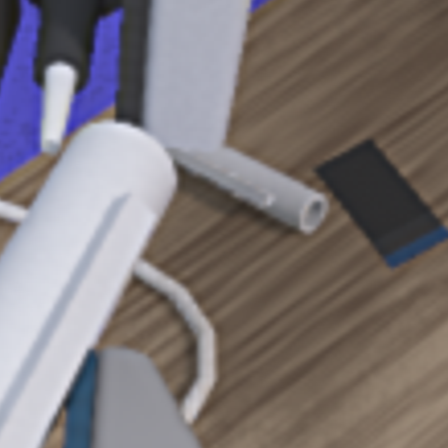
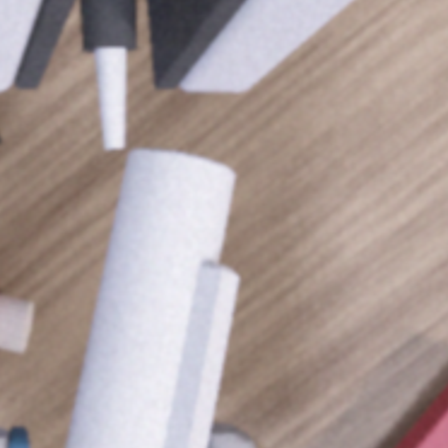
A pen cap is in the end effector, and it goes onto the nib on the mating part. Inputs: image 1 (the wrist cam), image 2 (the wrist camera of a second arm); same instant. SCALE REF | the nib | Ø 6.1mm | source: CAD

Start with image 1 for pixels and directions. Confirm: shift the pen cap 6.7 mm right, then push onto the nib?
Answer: No. That move goes the wrong way. Swing the pen cap's back end 16 degrees right and 4 degrees away from the camera, pivoting on its leading end. Shift the pen cap 6.7 mm left. Then guide it straight on.
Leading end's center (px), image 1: (123, 166)
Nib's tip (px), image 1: (50, 147)
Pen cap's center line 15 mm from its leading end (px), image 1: (63, 273)
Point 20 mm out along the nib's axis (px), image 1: (26, 316)
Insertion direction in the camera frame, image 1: [0.00, -0.72, 0.69]
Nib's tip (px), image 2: (114, 147)
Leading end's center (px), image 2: (181, 162)
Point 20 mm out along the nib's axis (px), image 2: (123, 356)
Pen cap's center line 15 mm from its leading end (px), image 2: (150, 313)
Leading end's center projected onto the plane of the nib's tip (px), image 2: (180, 146)
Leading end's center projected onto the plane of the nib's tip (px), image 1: (124, 154)
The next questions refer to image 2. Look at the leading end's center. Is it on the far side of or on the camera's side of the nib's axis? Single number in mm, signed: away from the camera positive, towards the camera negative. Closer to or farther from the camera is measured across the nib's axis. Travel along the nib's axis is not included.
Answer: 1.9
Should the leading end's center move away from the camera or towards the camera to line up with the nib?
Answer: Towards
